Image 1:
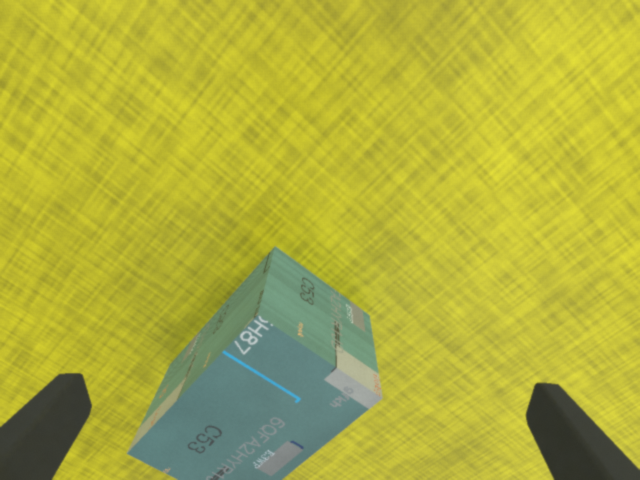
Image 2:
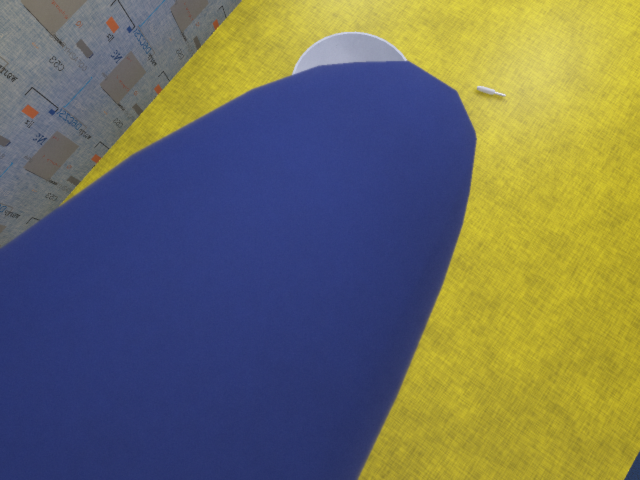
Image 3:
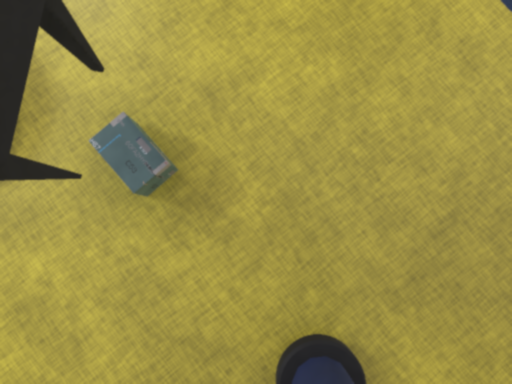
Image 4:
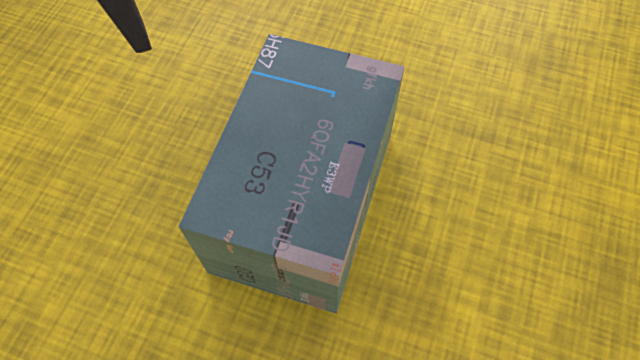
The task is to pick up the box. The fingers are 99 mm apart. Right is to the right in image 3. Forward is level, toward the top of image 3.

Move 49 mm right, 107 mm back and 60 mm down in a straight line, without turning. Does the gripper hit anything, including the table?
Yes.
